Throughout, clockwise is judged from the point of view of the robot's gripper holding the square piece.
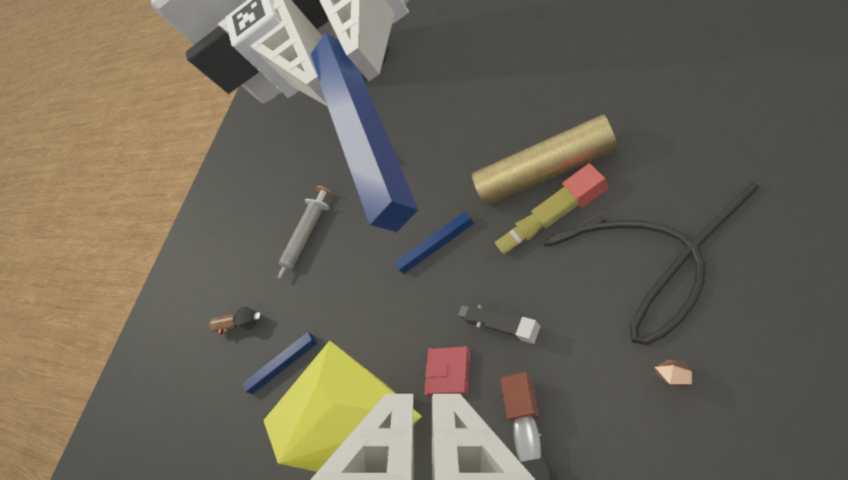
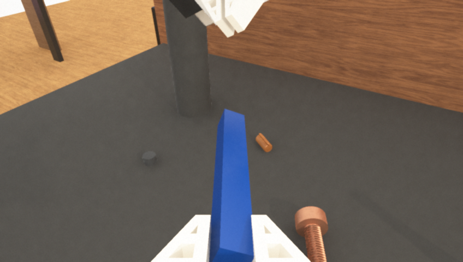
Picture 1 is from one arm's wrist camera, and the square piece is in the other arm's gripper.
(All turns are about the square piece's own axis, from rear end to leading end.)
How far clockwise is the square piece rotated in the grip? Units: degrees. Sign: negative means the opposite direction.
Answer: 21
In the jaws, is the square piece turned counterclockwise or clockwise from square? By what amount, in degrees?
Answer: 21° clockwise
